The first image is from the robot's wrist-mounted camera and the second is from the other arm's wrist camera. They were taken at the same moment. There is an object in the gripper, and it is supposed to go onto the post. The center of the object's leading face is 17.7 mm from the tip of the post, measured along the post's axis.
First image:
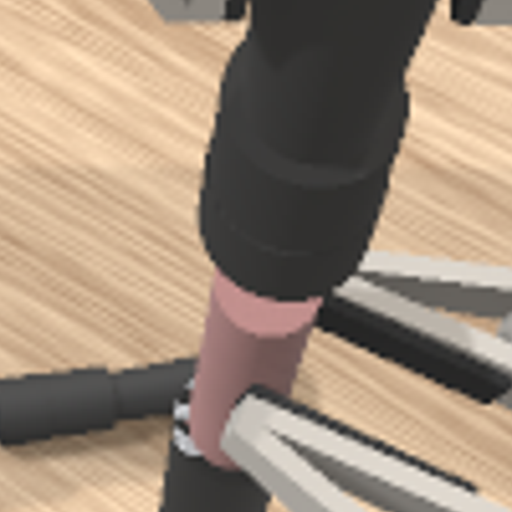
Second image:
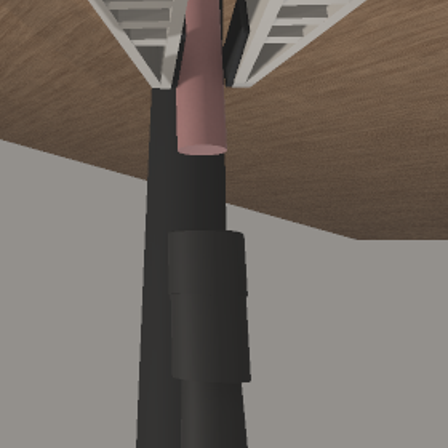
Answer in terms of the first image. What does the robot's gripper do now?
It's lined up and straight, so push it straight on.
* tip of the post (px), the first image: [268, 282]
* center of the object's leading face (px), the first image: [284, 219]
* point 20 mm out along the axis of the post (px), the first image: [286, 210]
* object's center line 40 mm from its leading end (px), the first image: [330, 32]
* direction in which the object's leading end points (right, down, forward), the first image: [0.05, 0.50, 0.87]
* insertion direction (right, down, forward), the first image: [0.05, 0.50, 0.87]
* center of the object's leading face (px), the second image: [205, 233]
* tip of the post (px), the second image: [202, 150]
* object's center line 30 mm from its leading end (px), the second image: [211, 392]
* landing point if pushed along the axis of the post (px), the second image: [202, 150]
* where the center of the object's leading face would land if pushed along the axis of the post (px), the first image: [268, 282]
